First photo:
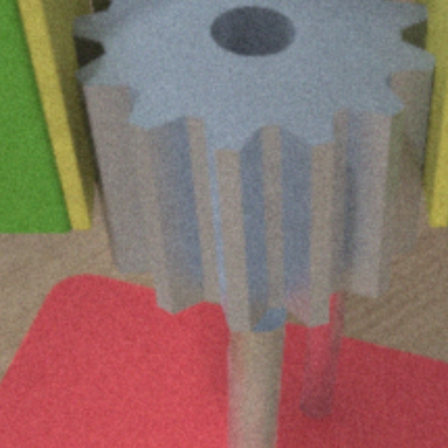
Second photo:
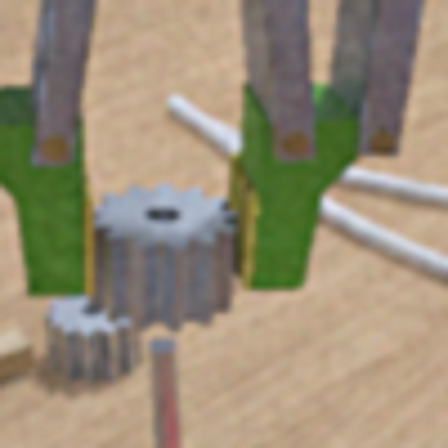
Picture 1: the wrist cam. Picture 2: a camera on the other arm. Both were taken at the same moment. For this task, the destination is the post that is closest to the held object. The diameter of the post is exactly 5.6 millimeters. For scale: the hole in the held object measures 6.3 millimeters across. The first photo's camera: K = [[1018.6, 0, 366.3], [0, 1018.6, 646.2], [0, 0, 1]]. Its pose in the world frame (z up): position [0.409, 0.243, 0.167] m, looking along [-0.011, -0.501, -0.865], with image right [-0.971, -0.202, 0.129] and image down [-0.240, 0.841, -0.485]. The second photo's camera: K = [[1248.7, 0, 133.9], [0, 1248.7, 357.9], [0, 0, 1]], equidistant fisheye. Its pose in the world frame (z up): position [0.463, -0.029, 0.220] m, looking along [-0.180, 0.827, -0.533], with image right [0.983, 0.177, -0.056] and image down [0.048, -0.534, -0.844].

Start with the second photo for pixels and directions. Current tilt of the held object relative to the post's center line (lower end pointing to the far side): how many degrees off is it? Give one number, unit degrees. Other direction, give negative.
-1
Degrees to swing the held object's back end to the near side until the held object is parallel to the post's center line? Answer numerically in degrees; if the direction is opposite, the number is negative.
1
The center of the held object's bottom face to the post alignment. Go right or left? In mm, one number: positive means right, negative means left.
-0.1
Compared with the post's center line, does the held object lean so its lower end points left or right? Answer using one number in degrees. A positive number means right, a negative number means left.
-4
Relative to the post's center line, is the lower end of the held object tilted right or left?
Left
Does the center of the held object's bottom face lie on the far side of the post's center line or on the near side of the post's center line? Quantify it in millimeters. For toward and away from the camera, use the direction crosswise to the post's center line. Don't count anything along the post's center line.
0.1 mm to the far side
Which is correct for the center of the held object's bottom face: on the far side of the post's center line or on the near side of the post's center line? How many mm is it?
0.1 mm to the far side
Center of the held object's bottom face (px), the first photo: [261, 218]
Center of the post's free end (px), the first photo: [258, 311]
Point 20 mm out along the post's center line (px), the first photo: [267, 120]
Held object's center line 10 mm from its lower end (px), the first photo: [256, 112]
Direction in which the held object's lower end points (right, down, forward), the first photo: [-0.05, 0.48, 0.88]
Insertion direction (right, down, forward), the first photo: [-0.13, 0.48, 0.87]
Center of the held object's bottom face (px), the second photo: [160, 295]
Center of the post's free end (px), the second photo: [162, 344]
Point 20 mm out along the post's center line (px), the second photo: [157, 250]
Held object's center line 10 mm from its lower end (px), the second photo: [162, 246]
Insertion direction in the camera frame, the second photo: [0.06, 0.84, 0.53]
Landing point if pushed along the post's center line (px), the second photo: [163, 344]
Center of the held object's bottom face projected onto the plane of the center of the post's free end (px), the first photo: [257, 311]
